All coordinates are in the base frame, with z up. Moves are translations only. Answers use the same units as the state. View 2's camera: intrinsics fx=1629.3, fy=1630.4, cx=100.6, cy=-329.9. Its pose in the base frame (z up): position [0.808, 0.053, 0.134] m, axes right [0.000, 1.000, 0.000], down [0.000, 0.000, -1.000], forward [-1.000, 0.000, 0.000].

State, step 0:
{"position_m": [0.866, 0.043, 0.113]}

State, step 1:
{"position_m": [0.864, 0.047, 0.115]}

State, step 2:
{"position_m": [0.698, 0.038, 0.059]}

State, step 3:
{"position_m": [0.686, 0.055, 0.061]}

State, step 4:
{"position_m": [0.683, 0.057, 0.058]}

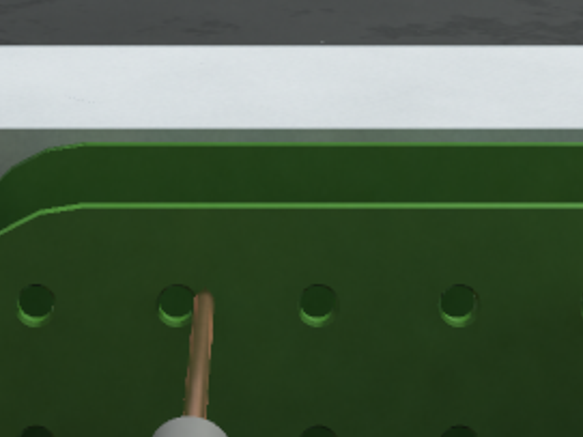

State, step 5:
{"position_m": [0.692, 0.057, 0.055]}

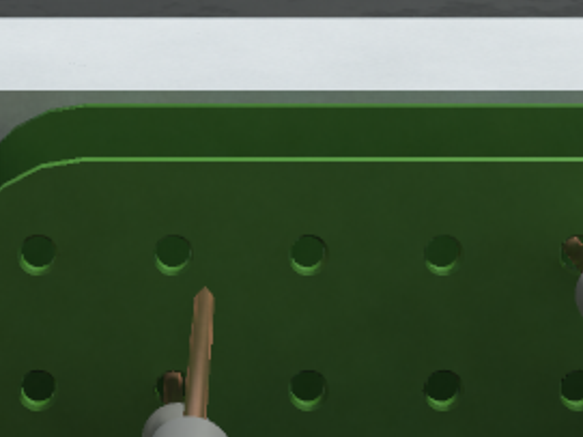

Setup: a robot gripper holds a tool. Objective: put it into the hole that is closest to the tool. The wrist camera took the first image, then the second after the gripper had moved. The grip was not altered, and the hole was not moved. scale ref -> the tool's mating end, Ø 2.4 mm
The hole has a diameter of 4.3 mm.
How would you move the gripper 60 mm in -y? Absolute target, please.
[0.692, -0.003, 0.055]

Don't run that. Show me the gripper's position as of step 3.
[0.686, 0.055, 0.061]
